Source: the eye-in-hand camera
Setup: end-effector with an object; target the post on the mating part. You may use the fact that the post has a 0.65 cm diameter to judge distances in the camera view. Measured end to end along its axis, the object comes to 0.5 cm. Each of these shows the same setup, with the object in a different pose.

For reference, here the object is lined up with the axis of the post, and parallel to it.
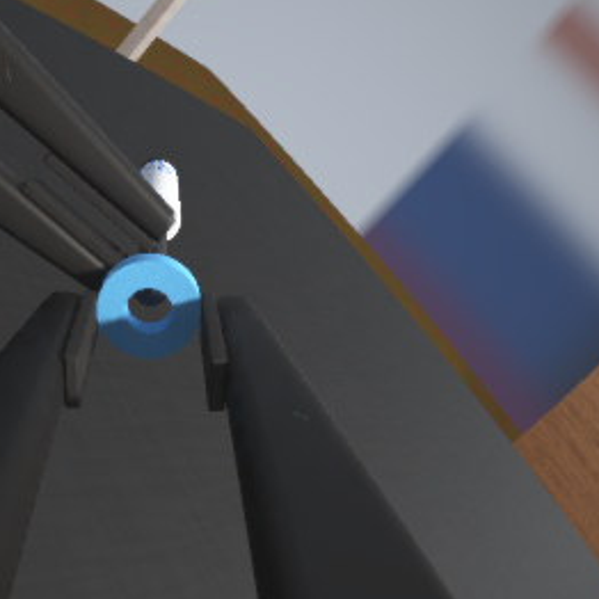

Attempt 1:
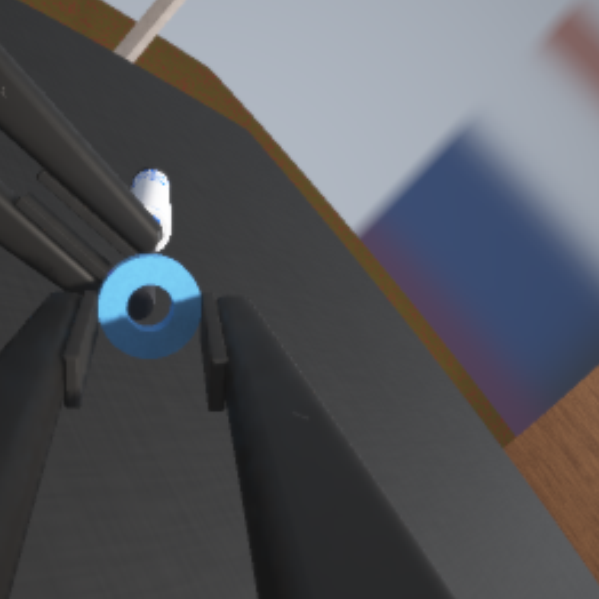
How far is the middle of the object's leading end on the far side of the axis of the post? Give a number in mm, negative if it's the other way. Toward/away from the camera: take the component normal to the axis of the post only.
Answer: -4

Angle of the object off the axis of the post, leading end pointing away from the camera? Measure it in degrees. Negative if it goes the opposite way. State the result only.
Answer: 10

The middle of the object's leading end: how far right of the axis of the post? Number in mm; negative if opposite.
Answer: 2
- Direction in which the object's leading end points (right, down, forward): [-0.12, -0.12, 0.99]
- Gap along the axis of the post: 10 mm

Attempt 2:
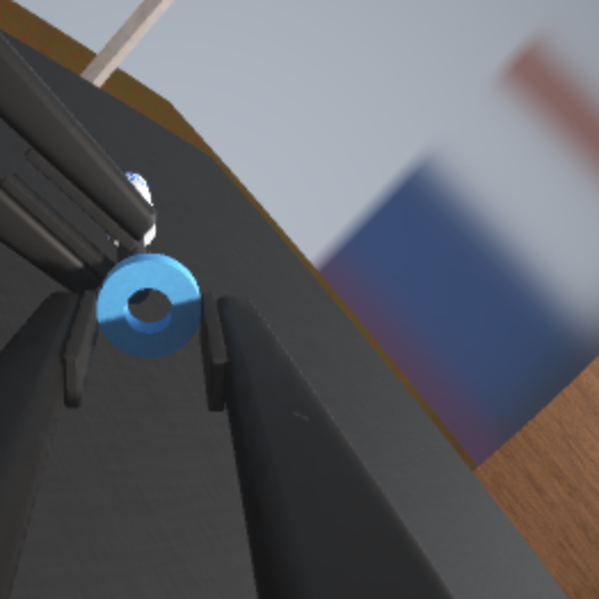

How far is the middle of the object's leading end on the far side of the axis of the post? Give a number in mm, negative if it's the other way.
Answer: 2

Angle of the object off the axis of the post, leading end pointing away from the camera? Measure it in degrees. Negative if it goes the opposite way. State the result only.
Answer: -2

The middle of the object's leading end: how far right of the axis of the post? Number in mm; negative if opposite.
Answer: 3
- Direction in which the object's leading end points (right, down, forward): [-0.01, -0.29, 0.96]
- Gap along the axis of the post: 3 mm

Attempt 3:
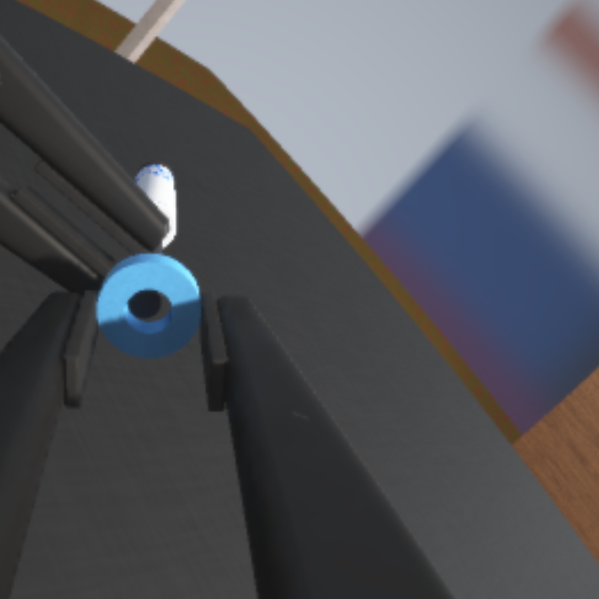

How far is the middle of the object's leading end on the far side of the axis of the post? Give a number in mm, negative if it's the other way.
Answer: -1

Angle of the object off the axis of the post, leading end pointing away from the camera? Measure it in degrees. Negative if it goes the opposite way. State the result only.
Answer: -2

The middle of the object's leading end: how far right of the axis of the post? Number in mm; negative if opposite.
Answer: 1
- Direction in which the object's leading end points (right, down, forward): [-0.02, -0.33, 0.94]
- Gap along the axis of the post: 2 mm

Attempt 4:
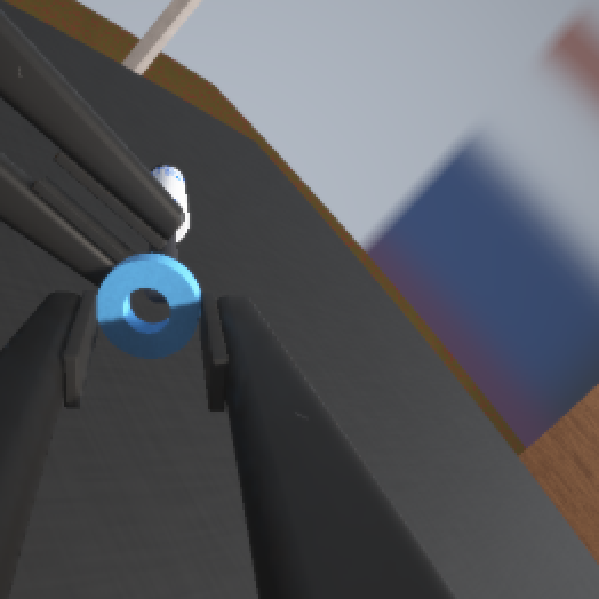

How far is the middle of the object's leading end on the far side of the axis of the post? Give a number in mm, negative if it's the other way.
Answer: 1

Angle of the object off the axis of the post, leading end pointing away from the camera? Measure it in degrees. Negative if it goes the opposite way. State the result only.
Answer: -1

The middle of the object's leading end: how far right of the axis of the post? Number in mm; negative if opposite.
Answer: -1
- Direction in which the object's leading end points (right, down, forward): [0.14, -0.28, 0.95]
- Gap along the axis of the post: 6 mm

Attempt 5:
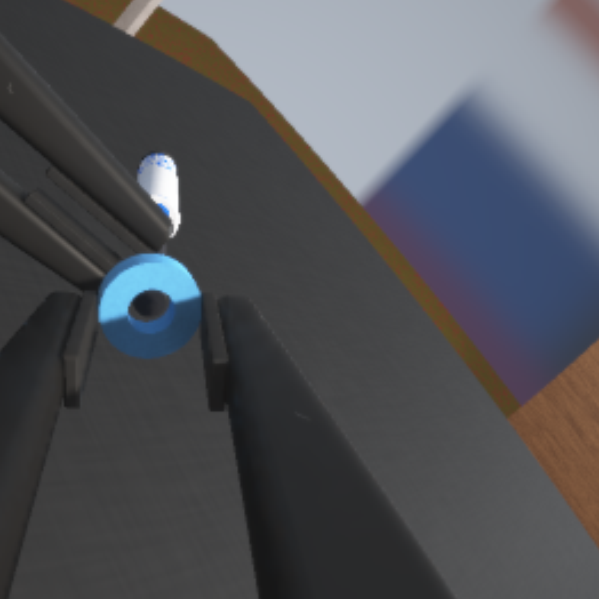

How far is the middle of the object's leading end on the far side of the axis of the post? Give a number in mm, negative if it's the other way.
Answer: -4

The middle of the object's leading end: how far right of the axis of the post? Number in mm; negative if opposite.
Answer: 0
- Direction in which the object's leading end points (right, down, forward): [-0.18, -0.34, 0.92]
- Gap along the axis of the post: 10 mm

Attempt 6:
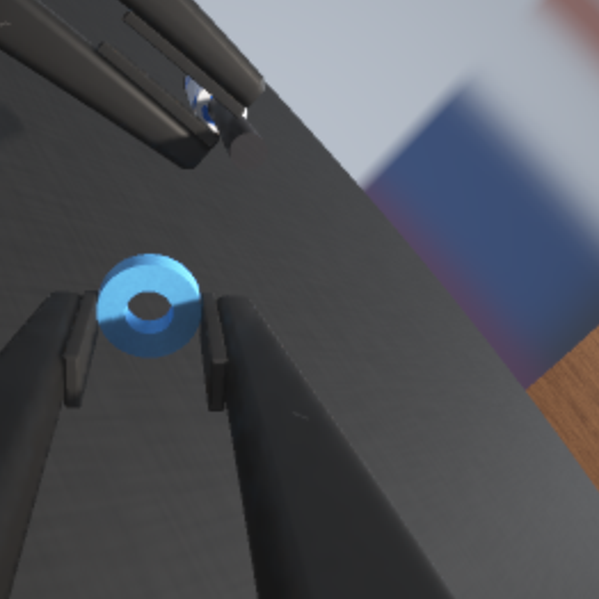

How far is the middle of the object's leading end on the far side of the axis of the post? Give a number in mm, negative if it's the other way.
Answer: 24

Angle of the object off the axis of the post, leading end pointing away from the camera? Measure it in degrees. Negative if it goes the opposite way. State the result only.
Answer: -3

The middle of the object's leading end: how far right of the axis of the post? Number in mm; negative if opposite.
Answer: -22
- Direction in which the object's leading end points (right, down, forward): [-0.03, -0.40, 0.92]

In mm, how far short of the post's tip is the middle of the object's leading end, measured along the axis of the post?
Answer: Hard to tell from nearly end-on: roughly 0 to 5 mm. A side view would help.

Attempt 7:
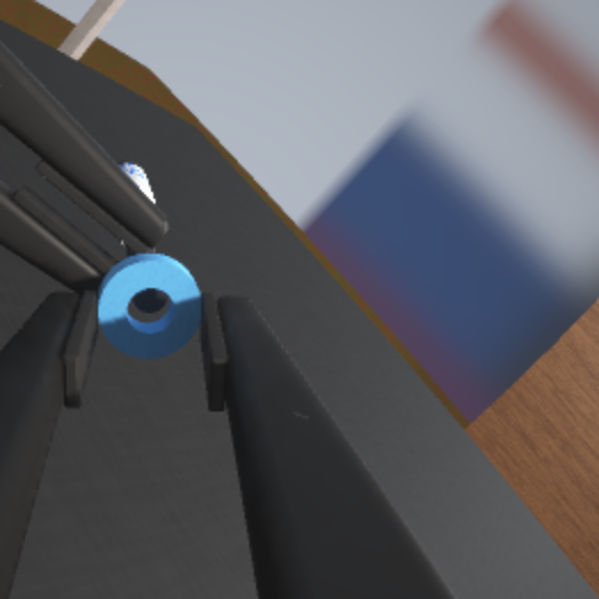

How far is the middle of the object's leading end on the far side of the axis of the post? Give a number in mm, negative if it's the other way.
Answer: -1

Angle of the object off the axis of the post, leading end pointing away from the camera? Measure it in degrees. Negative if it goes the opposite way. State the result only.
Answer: 0

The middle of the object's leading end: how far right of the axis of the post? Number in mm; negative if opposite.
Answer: -1
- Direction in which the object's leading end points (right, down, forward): [-0.14, -0.29, 0.95]
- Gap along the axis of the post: 5 mm
